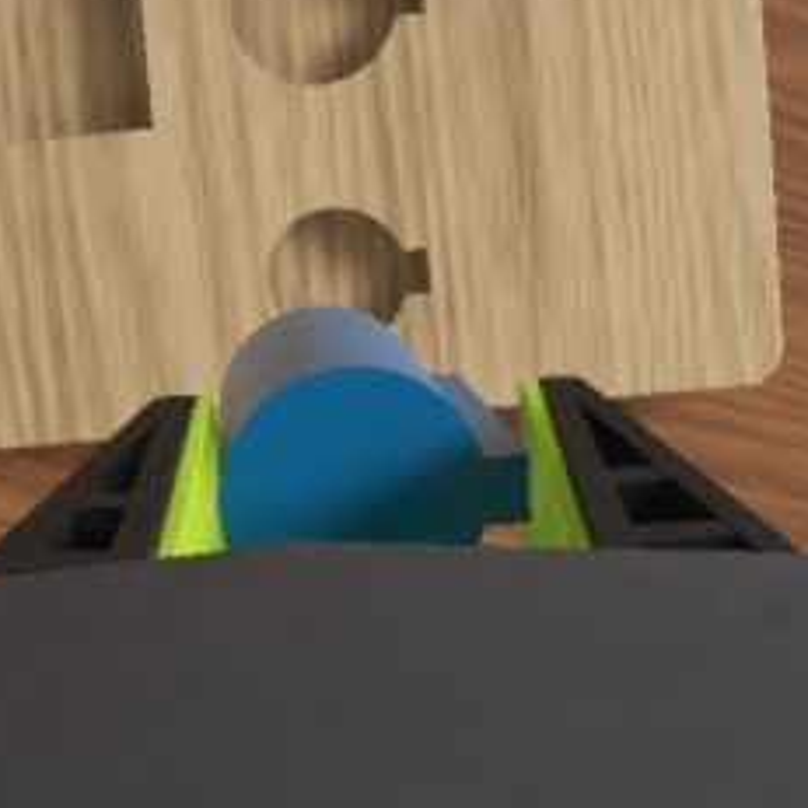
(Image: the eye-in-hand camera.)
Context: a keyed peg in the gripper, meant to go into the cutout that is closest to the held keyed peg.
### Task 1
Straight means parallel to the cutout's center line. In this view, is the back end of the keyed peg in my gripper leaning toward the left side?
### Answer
No
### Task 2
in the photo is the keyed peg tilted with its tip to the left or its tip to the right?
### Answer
left
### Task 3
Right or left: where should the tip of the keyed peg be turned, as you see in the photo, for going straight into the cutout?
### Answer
right
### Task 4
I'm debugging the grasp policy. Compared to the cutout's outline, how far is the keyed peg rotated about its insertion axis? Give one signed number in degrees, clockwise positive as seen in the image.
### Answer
2°
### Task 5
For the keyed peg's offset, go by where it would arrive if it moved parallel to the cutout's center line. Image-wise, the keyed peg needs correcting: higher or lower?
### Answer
Higher
